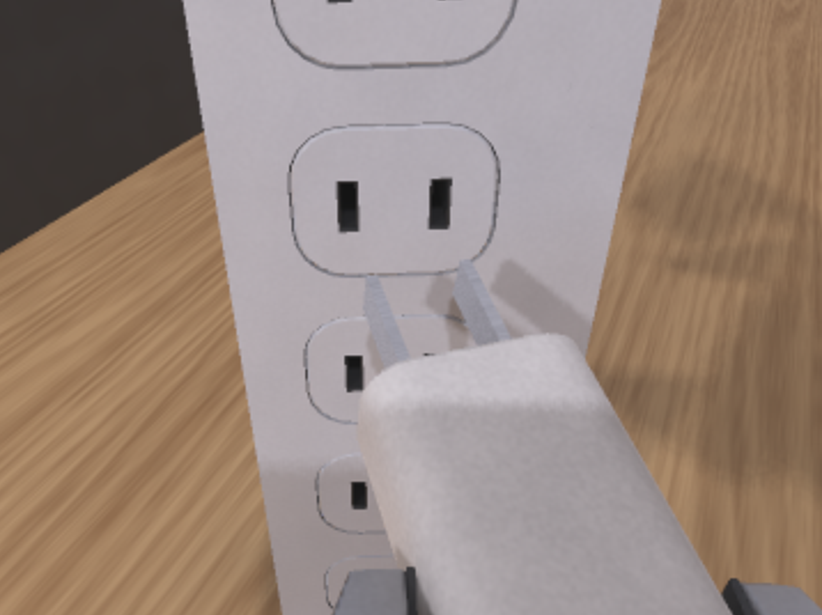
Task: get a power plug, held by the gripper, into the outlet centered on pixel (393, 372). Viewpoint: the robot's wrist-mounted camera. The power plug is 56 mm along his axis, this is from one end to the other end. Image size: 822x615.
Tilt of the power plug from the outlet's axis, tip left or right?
left
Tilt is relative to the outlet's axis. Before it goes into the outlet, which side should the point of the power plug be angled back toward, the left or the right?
It should be angled back toward the right.
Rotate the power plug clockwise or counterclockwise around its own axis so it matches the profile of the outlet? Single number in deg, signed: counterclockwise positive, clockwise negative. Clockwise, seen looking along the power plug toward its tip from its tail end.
+2
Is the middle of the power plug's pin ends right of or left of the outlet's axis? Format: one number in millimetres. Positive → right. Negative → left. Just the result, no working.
+5
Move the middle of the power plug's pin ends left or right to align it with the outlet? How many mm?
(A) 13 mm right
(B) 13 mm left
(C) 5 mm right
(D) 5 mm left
D
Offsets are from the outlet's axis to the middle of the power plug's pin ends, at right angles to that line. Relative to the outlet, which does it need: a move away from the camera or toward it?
away
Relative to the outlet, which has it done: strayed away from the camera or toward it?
toward
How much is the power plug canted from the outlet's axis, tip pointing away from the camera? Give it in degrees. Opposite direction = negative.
-16
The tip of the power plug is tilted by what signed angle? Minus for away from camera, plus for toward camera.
+16°
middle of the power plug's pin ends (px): (415, 282)
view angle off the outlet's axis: 40°
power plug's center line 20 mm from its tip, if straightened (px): (428, 380)
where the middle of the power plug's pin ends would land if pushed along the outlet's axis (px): (409, 242)
